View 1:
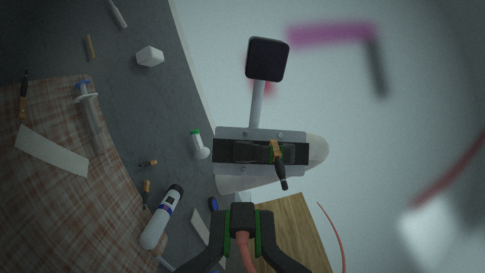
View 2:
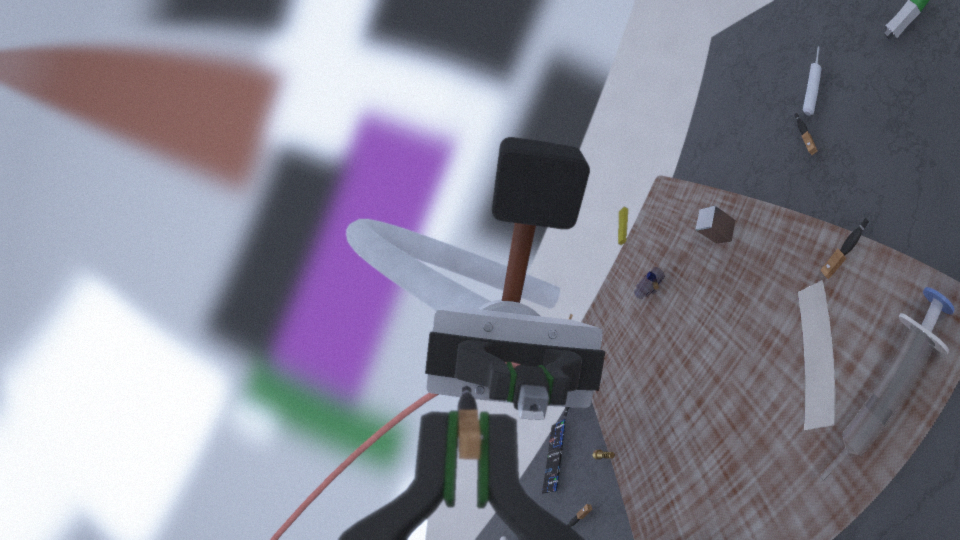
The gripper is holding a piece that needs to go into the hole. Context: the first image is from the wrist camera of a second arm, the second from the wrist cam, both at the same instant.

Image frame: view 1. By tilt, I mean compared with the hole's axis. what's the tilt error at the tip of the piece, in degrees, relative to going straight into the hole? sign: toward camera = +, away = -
-8°
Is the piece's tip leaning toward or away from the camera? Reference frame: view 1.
It's leaning away from the camera.
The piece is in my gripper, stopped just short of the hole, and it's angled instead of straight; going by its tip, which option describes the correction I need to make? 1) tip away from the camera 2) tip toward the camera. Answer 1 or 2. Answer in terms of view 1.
2
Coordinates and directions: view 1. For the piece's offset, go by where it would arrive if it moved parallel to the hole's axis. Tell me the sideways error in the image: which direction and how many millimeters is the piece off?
Right, 24 mm
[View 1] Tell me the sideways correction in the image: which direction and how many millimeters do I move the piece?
Left, 24 mm
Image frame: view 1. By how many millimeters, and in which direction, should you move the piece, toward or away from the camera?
1 mm away from the camera
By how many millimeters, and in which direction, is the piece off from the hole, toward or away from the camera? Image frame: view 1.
1 mm toward the camera
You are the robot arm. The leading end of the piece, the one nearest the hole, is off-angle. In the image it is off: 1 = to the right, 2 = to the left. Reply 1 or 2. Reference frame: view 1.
1
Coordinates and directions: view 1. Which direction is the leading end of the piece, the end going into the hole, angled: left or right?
right
